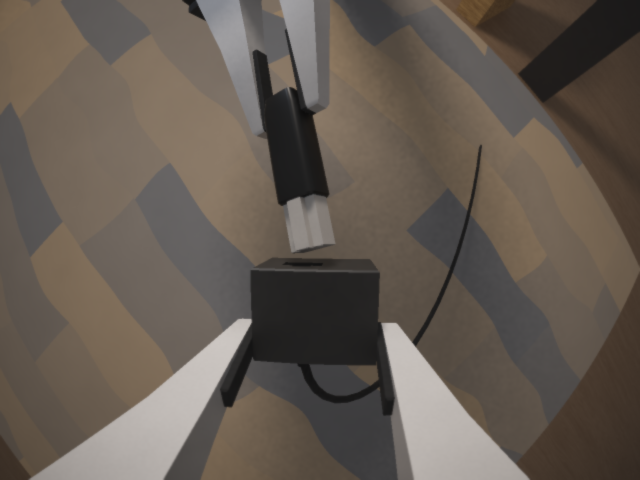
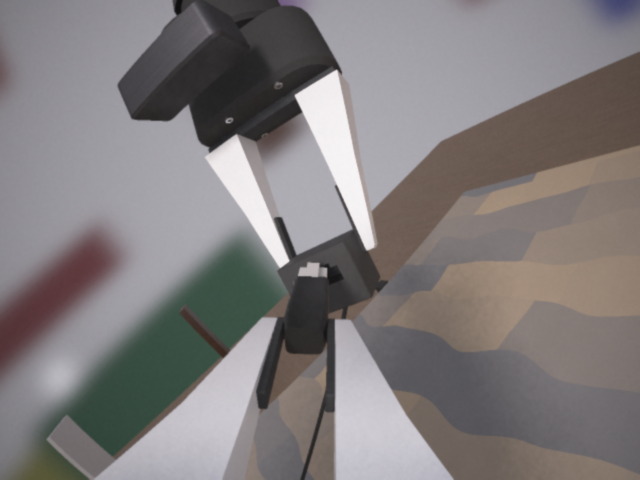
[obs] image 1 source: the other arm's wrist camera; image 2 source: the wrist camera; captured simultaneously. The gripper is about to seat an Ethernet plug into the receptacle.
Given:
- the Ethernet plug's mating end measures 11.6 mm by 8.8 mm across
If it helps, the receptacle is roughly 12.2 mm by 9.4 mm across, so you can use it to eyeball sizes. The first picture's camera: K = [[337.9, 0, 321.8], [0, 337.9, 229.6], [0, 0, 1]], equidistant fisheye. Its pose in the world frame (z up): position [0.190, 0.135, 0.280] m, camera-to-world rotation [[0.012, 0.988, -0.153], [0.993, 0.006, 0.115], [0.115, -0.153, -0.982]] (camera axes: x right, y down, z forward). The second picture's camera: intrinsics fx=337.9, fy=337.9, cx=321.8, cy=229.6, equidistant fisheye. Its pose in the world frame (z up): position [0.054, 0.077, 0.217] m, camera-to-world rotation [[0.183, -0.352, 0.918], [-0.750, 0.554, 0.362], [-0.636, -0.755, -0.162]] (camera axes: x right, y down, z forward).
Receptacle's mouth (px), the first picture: (303, 264)
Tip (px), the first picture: (313, 249)
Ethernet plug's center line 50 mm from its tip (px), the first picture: (285, 102)
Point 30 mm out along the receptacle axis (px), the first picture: (303, 167)
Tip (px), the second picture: (313, 274)
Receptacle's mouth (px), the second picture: (328, 276)
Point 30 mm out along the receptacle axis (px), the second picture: (306, 304)
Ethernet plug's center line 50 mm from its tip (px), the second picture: (304, 338)
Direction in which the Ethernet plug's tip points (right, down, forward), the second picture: [0.03, -0.26, 0.96]
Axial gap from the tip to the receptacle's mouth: 5.1 mm
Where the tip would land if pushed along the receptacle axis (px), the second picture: (317, 270)
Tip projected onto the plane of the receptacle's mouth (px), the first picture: (313, 266)

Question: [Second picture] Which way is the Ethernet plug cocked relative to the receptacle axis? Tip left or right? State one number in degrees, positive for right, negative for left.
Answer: -15.4

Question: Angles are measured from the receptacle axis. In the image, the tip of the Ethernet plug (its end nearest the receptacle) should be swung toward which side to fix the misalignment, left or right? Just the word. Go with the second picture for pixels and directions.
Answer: right

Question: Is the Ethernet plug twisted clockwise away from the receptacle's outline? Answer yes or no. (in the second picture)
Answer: Yes

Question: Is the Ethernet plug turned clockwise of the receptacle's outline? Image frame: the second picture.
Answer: Yes.

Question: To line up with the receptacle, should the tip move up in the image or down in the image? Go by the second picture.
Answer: Down

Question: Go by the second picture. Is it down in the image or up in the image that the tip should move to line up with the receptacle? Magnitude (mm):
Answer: Down, 2.4 mm

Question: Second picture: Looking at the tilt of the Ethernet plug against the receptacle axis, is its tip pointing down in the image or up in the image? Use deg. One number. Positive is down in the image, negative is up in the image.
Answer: -2.6

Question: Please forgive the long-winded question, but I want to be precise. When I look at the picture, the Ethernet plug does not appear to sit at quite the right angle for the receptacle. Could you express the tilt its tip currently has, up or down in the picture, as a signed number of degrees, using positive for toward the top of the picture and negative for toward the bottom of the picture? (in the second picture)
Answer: +2.6°
